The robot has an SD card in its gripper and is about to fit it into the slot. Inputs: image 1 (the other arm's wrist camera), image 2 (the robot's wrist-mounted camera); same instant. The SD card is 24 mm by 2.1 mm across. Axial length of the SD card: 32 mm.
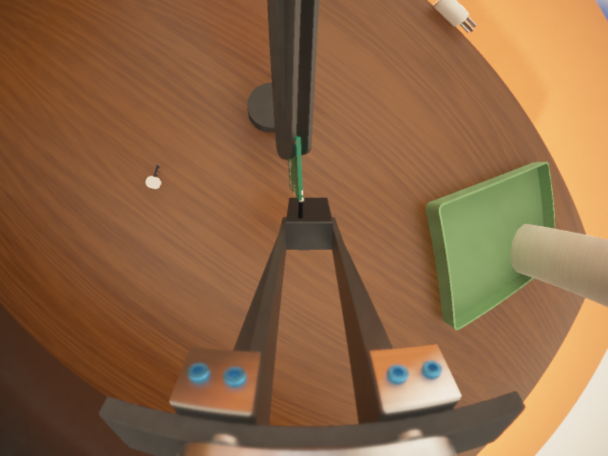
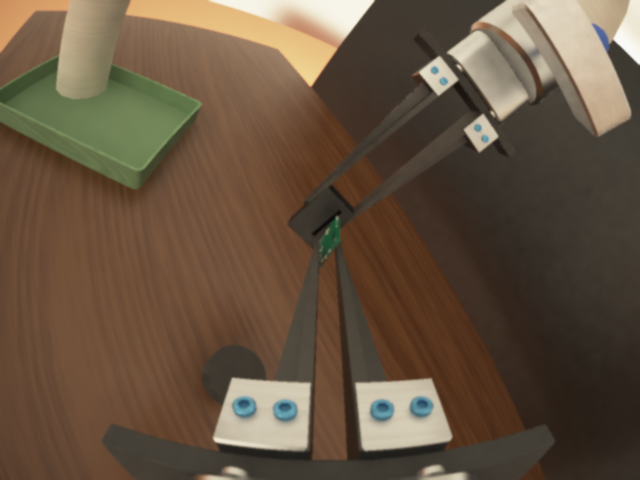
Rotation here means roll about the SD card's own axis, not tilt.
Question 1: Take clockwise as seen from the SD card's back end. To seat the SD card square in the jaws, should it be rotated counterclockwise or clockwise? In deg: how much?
Counterclockwise, 32°

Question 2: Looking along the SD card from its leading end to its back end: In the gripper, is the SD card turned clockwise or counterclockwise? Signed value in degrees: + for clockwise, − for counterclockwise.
-32

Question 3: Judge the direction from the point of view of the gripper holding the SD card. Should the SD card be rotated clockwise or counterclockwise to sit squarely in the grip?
Counterclockwise

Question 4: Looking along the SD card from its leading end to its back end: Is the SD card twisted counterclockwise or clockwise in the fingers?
Counterclockwise
